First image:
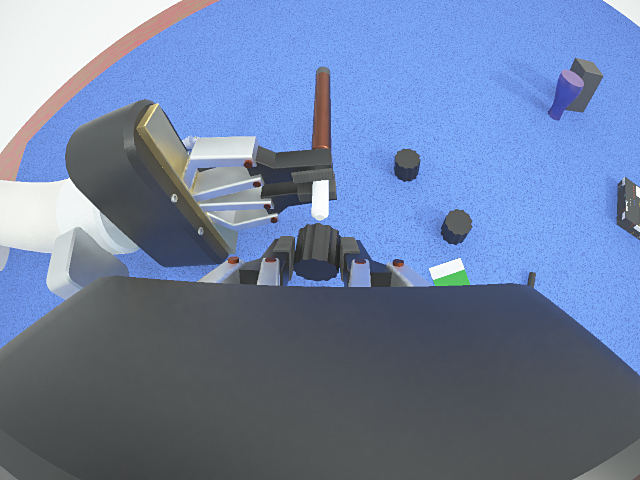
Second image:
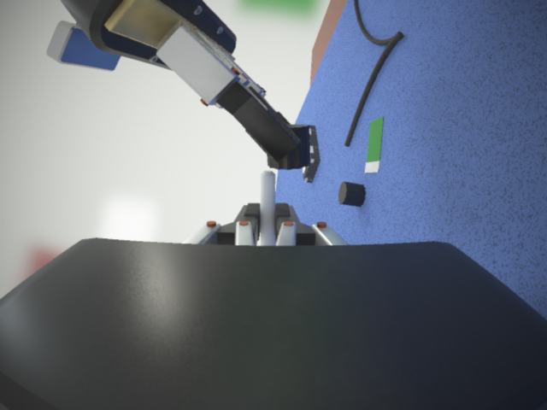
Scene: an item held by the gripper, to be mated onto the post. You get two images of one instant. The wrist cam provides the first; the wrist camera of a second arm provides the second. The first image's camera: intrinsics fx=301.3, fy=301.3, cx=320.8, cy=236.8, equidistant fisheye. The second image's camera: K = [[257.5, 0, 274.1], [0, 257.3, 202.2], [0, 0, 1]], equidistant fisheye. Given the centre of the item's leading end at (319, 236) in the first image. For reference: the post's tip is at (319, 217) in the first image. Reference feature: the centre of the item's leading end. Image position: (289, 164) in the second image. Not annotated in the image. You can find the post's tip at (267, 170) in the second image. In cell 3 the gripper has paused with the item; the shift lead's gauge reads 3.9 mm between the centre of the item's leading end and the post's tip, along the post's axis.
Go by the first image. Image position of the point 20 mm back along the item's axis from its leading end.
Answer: (315, 269)

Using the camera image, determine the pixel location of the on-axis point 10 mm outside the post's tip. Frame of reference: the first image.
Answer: (319, 234)

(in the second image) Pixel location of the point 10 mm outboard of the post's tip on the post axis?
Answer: (267, 152)

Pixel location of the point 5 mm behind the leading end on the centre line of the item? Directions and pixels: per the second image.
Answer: (288, 155)

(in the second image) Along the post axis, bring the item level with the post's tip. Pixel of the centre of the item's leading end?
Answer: (288, 171)

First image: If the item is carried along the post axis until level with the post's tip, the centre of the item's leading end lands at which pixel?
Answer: (319, 230)

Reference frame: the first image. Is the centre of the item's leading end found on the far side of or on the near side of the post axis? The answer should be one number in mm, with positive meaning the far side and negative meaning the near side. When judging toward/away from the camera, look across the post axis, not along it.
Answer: 11.6

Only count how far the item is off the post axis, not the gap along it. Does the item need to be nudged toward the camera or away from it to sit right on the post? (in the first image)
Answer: Toward it

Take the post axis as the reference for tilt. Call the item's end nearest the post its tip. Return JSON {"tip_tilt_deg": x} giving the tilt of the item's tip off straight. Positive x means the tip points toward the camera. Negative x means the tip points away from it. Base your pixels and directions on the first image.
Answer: {"tip_tilt_deg": -4}

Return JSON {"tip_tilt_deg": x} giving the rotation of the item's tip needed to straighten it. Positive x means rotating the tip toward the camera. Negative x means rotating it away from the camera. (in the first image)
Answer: {"tip_tilt_deg": 4}

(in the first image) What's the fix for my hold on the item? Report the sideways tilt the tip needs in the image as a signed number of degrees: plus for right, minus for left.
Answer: -5°

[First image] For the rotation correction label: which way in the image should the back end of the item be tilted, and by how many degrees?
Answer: Right, 5°
